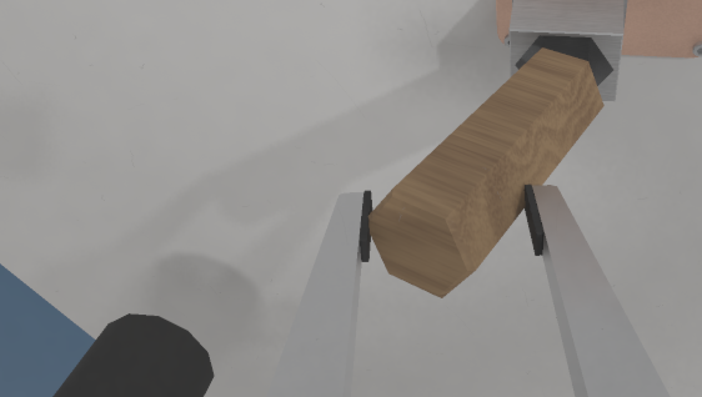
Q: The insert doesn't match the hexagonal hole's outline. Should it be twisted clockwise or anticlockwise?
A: anticlockwise

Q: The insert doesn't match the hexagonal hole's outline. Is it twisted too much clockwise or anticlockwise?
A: clockwise

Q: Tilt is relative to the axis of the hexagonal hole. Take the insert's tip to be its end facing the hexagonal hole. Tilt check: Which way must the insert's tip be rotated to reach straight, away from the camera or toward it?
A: The tip must be rotated 20° toward the camera.

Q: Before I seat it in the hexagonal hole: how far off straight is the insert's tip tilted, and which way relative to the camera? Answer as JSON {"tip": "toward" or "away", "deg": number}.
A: {"tip": "away", "deg": 20}

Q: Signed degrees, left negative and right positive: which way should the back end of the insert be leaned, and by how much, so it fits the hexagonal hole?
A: +19°

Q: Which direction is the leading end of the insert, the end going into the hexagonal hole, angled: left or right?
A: right

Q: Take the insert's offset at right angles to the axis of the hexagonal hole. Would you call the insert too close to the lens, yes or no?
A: Yes

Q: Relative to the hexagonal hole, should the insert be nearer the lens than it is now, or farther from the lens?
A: Farther
